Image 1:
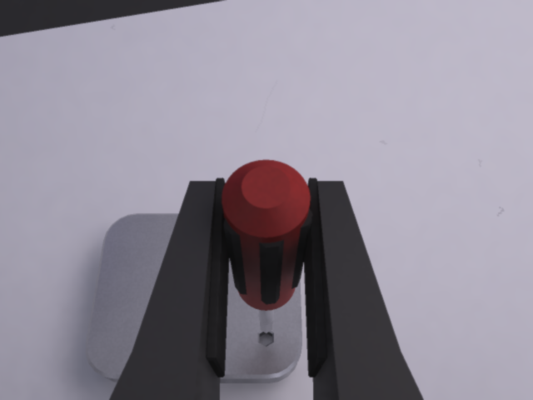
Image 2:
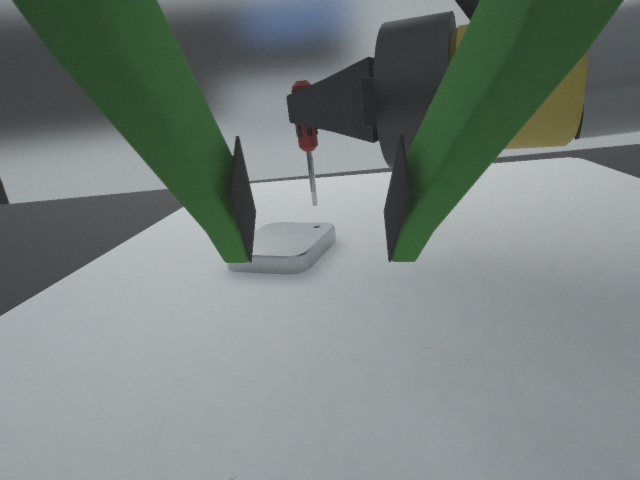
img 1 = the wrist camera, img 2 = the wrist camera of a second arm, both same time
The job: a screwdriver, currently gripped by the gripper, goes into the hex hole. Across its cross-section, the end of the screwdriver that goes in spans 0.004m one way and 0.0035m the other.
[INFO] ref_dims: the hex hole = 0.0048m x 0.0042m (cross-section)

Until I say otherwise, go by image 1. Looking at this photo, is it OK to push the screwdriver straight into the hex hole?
Yes. It's lined up and straight, so guide it straight in.
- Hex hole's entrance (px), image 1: (265, 337)
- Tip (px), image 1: (266, 326)
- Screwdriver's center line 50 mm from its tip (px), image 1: (266, 265)
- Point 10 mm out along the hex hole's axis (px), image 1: (265, 329)
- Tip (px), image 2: (315, 205)
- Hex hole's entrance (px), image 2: (317, 226)
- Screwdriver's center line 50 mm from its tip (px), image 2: (306, 131)
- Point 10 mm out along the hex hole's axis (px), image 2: (315, 213)
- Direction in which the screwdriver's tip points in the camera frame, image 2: [0.10, 0.94, 0.31]
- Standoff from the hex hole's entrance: 15.4 mm
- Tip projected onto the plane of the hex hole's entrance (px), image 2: (317, 226)
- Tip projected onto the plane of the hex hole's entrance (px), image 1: (266, 338)
